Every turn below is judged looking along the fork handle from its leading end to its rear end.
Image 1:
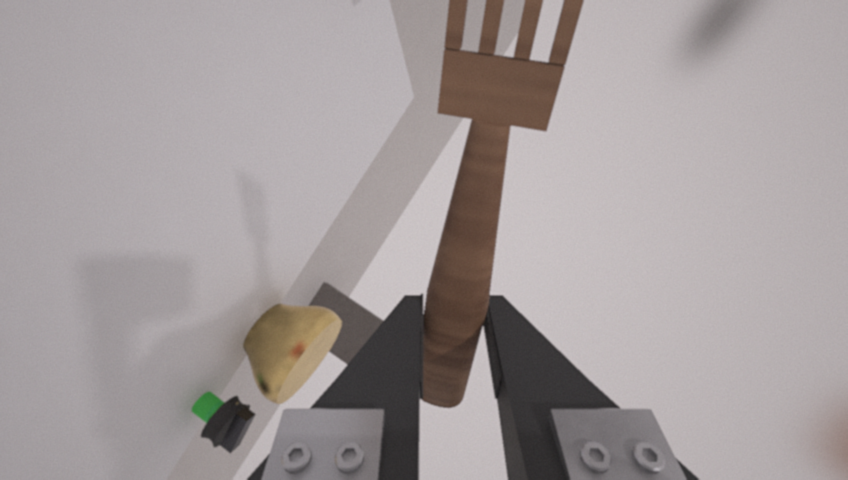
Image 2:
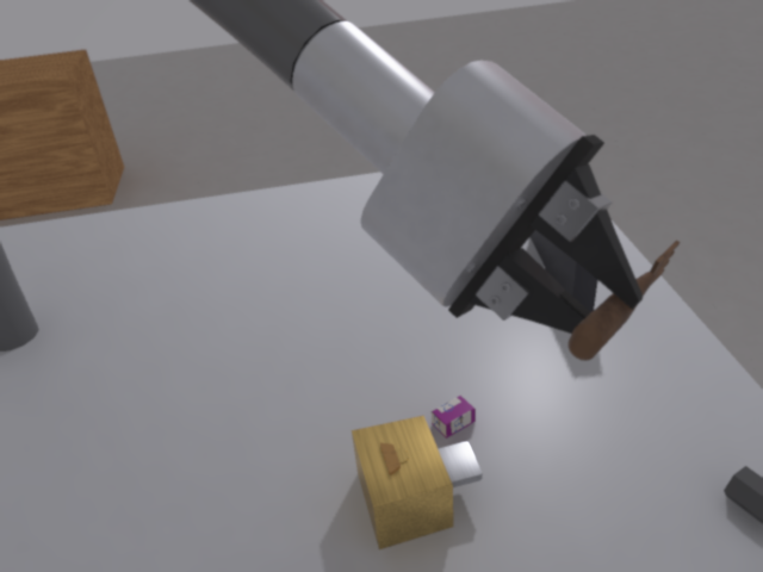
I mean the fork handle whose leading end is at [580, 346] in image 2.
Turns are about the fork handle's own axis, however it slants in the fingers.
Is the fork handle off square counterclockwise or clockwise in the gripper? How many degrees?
Counterclockwise, 14°
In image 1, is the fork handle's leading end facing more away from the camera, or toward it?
Away
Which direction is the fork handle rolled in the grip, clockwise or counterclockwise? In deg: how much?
Counterclockwise, 14°
